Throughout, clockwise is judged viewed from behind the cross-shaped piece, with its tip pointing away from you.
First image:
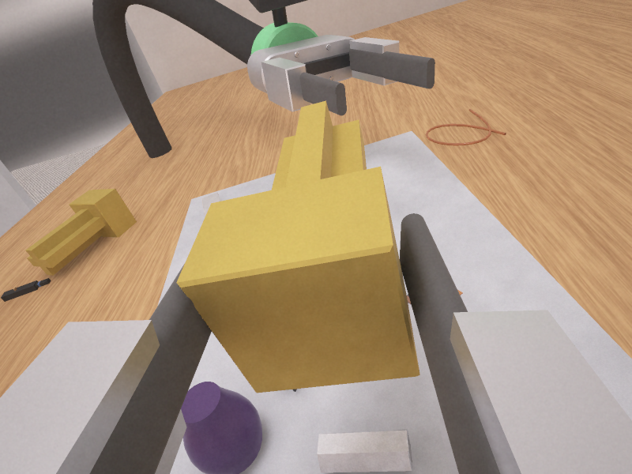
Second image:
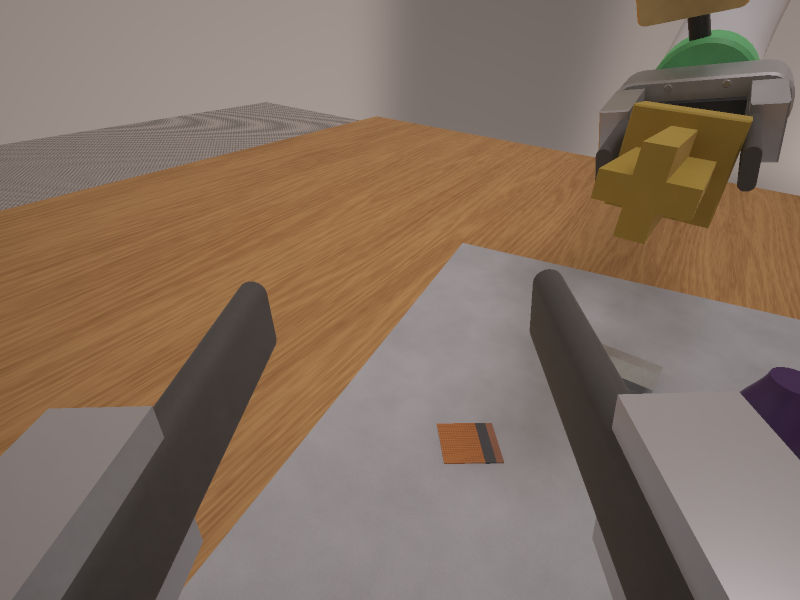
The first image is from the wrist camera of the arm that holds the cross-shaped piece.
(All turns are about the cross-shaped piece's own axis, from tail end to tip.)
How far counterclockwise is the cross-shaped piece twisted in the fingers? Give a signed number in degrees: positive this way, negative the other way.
12
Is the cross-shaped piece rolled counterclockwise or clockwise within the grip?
Counterclockwise
